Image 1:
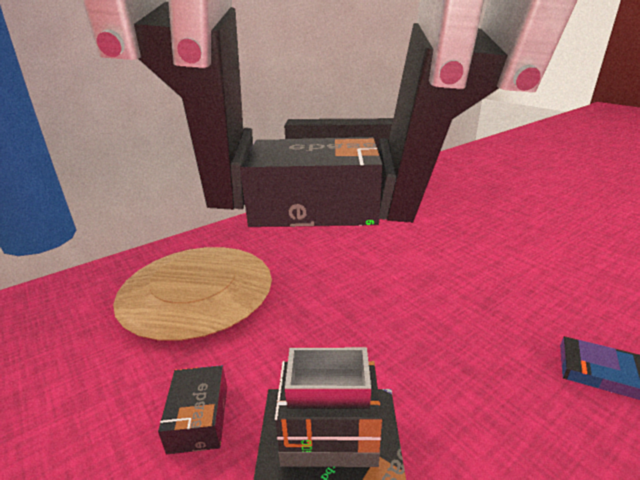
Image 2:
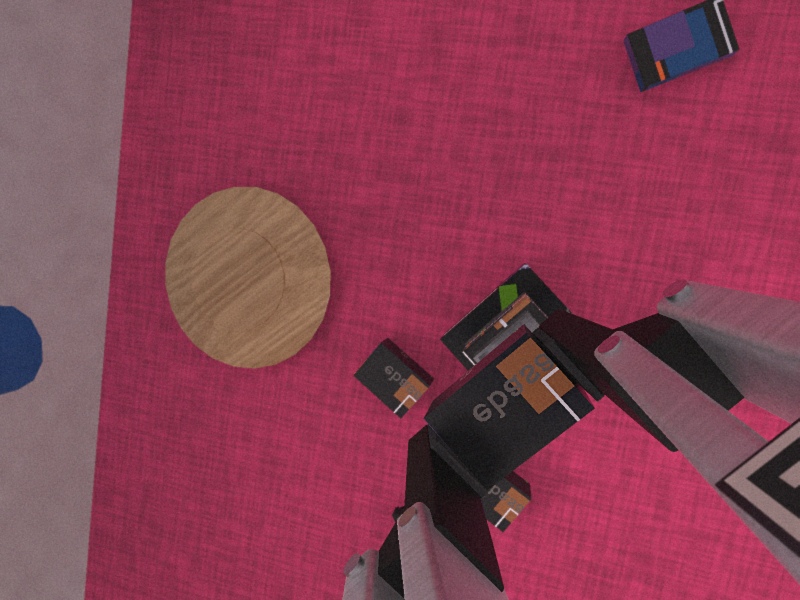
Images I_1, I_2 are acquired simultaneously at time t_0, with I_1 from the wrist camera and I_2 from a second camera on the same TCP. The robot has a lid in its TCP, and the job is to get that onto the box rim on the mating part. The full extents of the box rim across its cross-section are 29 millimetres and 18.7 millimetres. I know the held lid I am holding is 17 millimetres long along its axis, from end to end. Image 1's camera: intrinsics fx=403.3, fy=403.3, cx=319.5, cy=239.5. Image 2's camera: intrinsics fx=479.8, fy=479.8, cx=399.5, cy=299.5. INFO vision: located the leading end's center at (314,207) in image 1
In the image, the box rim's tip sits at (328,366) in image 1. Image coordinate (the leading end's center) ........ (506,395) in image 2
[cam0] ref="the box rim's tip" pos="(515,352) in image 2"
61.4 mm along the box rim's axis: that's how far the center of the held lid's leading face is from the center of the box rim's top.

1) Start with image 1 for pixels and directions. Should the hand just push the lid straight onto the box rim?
Not yet. Shift the lid 3 mm right and 3 mm closer to the camera. Then guide it straight on.
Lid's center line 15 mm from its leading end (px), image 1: (312,156)
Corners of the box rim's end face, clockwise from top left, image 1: (289,347), (366,347), (371,388), (284,388)
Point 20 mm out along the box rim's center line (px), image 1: (327,324)
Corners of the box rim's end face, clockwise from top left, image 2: (473,358), (527,312), (559,347), (503,392)
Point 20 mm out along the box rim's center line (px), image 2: (516,363)
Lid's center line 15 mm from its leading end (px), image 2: (505,411)
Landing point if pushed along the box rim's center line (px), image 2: (505,352)
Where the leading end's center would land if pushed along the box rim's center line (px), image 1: (319,361)
